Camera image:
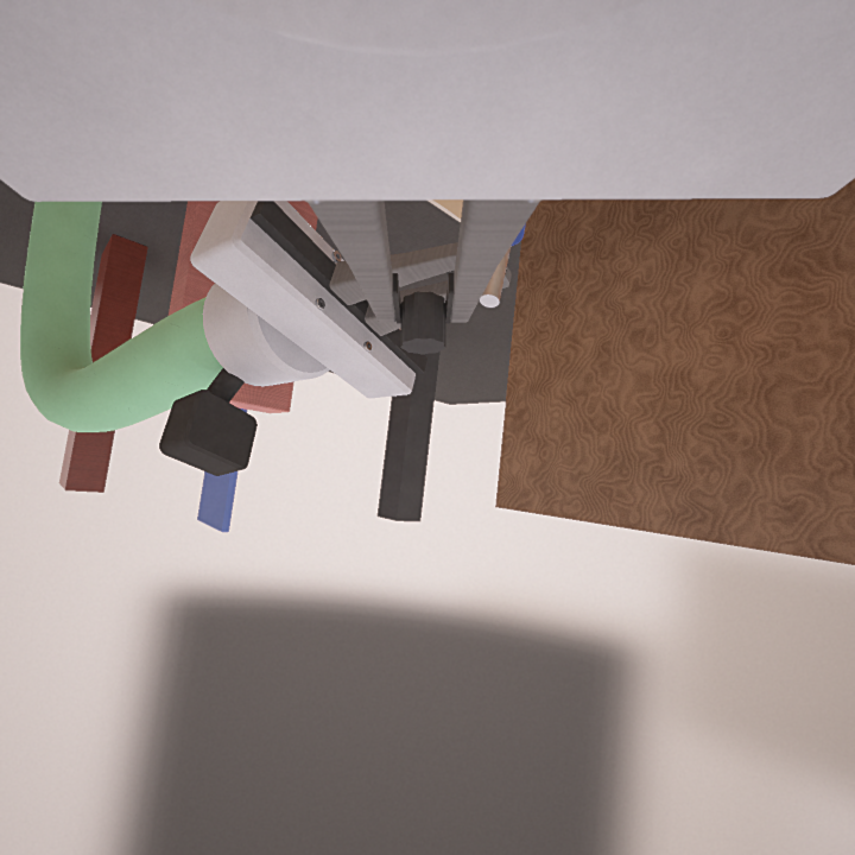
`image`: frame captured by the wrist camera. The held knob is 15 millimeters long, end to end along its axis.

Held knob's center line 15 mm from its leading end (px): (423, 345)
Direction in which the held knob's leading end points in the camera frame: [0.01, -0.99, 0.17]
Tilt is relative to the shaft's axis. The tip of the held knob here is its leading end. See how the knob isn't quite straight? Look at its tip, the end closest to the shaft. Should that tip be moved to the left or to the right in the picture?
Right
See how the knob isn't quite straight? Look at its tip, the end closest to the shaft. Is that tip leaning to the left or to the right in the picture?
Left
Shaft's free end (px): (489, 301)
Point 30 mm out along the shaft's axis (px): (474, 371)
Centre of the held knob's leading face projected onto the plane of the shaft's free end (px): (436, 255)
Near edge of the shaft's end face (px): (491, 295)
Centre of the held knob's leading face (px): (423, 301)
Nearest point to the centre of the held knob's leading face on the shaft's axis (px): (479, 344)
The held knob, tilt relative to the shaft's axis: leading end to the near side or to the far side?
Near side
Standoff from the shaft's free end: 19 mm
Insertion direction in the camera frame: [0.23, -0.91, 0.34]
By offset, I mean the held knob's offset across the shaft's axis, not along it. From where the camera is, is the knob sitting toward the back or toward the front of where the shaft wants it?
front
